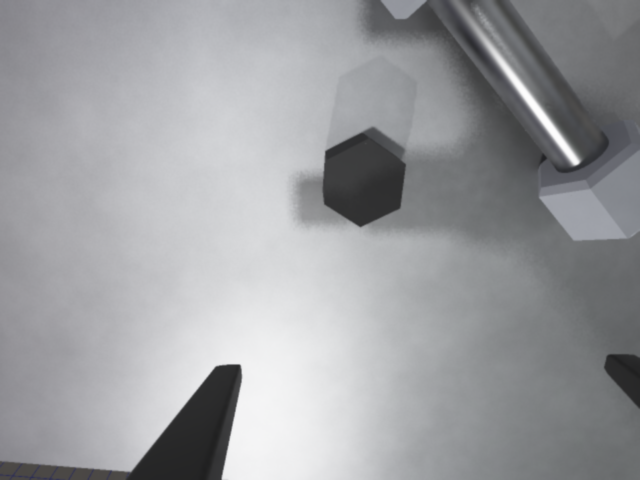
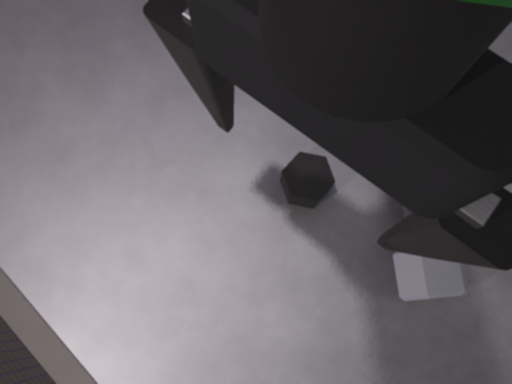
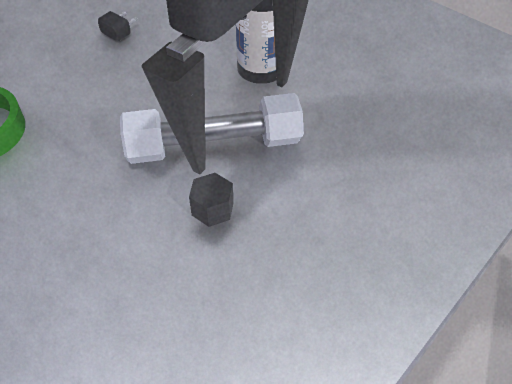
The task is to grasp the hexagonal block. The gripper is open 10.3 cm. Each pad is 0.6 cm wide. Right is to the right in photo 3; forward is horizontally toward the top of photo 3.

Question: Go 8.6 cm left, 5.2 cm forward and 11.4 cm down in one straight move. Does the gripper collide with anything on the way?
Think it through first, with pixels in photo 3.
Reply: Path of the gripper's tip: (243, 124) to (156, 171)
Height above the table: 12.1 cm to 0.7 cm
After 11.7 cm, a finger hits the dumbbell at (207, 124).
Answer: Yes
